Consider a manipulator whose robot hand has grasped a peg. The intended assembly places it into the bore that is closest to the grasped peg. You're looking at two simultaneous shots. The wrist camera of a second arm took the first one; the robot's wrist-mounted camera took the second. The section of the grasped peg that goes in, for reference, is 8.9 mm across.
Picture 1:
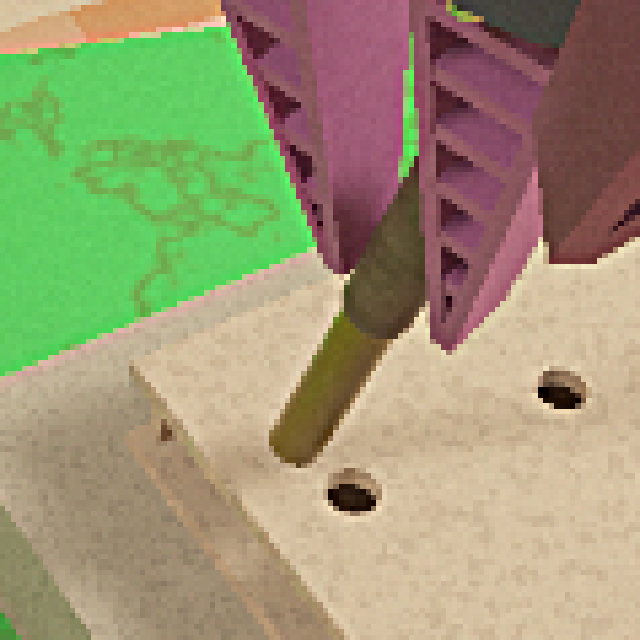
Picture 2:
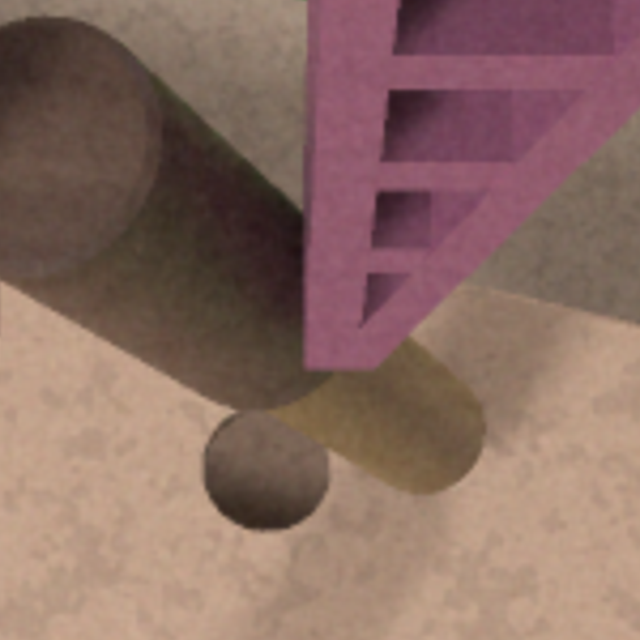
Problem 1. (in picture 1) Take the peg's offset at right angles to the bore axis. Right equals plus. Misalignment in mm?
-10.1 mm
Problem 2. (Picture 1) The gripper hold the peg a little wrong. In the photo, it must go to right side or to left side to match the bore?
Right side
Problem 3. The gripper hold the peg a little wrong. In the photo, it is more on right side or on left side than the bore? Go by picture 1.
Left side
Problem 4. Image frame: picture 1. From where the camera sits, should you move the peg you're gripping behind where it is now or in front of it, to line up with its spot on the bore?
In front
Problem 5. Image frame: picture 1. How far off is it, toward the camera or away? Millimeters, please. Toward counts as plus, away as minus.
-4.6 mm
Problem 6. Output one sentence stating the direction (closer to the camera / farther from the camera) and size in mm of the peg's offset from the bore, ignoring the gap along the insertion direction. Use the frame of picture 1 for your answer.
The peg is 4.6 mm farther from the camera.
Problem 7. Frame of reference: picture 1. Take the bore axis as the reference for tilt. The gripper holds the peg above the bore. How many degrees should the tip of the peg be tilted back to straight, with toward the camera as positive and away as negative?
+10°
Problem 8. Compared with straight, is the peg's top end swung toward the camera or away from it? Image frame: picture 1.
The top end is swung toward the camera.
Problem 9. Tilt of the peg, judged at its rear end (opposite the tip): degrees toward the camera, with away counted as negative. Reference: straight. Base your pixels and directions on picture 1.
10°
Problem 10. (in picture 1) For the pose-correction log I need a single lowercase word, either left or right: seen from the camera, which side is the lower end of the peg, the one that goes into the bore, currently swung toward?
left
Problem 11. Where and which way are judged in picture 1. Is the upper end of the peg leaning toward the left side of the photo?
No
